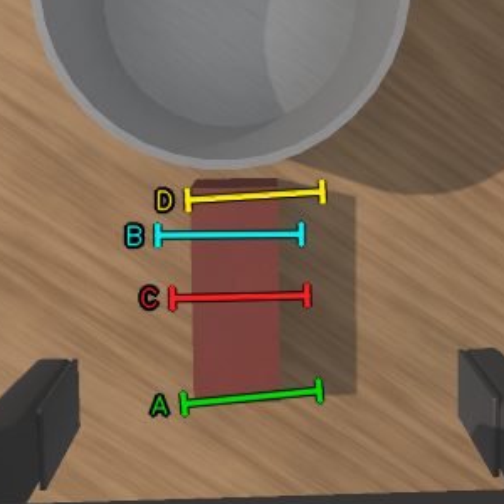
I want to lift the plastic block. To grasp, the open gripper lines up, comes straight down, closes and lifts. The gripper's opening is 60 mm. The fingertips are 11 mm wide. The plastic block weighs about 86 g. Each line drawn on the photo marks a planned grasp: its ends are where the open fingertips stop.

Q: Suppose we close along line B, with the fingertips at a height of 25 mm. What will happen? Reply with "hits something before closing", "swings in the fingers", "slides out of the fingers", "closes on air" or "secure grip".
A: secure grip
